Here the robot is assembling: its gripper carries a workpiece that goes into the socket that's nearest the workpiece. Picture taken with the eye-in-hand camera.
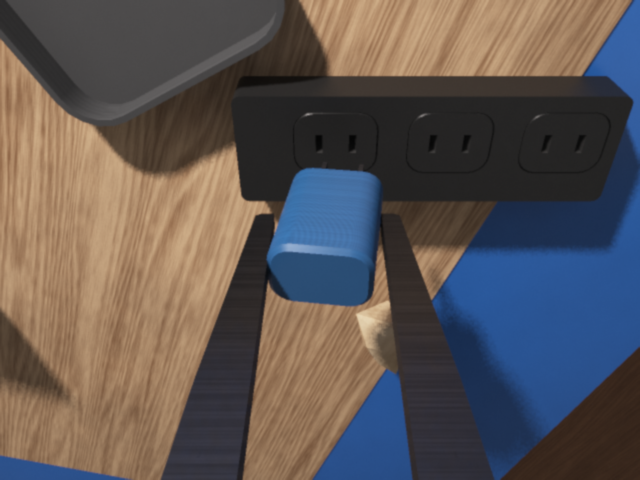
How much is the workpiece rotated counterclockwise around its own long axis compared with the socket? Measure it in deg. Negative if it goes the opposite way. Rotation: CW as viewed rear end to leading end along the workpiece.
0

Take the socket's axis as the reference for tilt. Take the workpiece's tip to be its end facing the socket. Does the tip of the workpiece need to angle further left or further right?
Further left

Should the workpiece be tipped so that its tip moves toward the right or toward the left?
Its tip should move toward the left.

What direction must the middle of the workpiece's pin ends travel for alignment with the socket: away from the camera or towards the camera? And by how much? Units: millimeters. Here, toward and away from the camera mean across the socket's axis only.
towards, 0.6 mm

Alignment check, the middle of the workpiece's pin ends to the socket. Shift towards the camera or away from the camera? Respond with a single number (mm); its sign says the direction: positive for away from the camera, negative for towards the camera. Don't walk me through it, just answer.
-0.6

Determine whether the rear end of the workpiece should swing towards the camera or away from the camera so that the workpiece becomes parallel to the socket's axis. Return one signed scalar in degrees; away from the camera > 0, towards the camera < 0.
0

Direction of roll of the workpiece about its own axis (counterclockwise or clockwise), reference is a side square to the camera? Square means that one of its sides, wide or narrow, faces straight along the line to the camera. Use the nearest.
counterclockwise
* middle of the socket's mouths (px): [335, 144]
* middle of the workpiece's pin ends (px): [343, 170]
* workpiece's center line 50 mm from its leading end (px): [323, 262]
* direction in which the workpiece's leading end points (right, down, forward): [0.13, -0.61, 0.78]
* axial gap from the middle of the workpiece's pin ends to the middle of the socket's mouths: 18.7 mm
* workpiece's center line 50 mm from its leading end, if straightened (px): [347, 261]
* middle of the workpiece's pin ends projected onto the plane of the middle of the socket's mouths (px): [342, 145]
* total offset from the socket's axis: 2.5 mm
